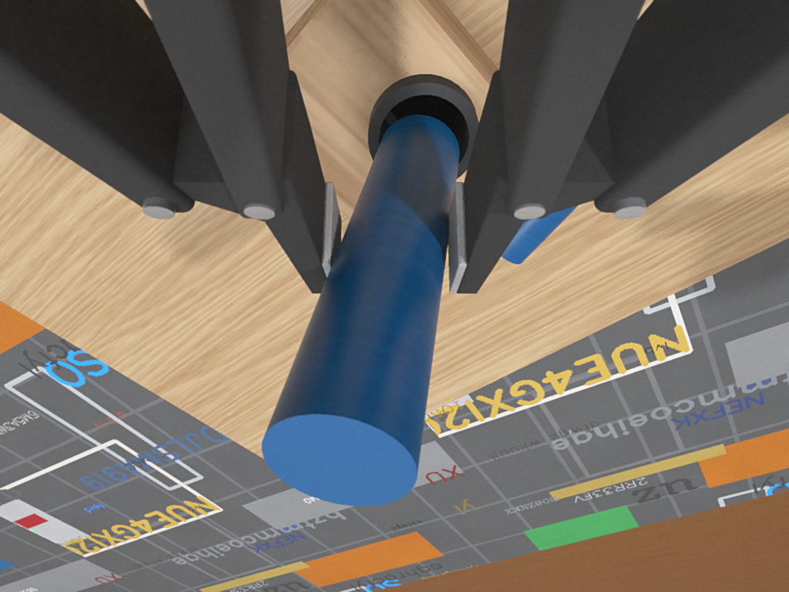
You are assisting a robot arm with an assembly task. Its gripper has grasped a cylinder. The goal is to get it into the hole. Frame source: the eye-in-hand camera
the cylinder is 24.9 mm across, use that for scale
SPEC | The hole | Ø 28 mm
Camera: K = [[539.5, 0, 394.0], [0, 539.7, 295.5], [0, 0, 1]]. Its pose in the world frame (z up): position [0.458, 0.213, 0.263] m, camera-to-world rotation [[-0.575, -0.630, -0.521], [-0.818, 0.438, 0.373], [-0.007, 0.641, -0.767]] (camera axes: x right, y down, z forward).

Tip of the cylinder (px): [419, 154]
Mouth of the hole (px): [423, 140]
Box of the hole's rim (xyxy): [379, 95, 469, 180]
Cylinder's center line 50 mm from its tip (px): [395, 246]
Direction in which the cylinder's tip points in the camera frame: [0.15, -0.64, 0.75]
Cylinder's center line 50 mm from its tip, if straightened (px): [425, 246]
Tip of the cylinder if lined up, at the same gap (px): [424, 144]
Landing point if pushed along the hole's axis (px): [419, 149]
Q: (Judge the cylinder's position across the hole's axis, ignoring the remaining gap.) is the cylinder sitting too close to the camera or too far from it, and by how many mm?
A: too far from the camera, 3 mm
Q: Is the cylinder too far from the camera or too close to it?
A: Too far from the camera, by 3 mm.
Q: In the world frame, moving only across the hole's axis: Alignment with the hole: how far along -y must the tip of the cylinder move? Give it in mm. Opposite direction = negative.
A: 3
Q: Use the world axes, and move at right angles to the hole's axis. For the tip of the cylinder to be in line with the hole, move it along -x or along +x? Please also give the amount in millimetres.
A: +x, 2 mm
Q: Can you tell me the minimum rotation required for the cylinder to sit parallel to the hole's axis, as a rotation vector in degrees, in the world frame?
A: [7, -4, 0]
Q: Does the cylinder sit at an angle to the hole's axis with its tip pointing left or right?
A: Right
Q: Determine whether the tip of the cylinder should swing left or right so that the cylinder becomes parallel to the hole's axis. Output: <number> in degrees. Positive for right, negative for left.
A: -8
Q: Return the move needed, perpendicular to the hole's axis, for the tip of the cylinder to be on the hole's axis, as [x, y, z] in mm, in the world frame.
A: [1.8, -3.0, 0.0]
